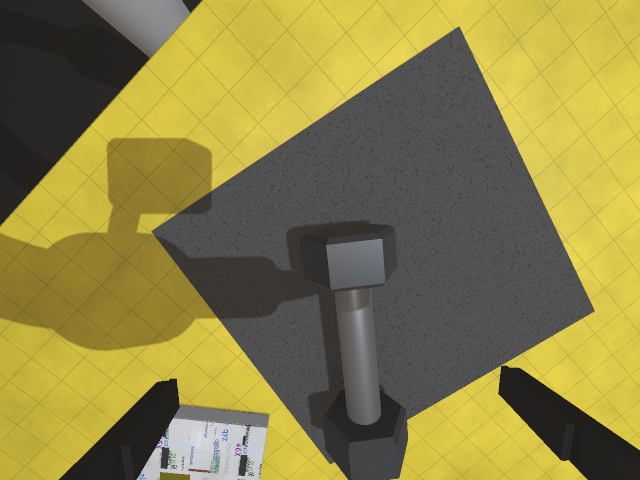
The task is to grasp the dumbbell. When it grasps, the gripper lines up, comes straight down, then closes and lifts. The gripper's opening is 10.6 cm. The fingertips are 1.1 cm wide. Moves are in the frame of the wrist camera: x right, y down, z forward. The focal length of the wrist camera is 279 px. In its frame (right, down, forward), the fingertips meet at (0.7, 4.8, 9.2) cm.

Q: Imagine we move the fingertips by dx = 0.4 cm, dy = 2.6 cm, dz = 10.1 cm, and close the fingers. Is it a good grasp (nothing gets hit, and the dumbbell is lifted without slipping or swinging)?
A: Yes.

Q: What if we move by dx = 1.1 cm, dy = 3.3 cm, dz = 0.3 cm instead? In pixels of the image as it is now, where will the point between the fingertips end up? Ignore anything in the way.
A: (373, 476)

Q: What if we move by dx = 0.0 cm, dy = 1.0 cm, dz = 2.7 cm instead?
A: (337, 375)

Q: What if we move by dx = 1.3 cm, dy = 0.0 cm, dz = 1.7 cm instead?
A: (372, 363)

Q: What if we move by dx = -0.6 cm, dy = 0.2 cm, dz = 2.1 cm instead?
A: (324, 363)

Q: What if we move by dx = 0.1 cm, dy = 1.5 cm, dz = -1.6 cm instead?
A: (350, 469)

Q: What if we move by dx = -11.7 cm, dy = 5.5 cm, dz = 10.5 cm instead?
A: (165, 385)

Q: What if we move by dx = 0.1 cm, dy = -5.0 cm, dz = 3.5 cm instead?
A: (338, 236)

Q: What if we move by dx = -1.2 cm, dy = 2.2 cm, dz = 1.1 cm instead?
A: (307, 429)
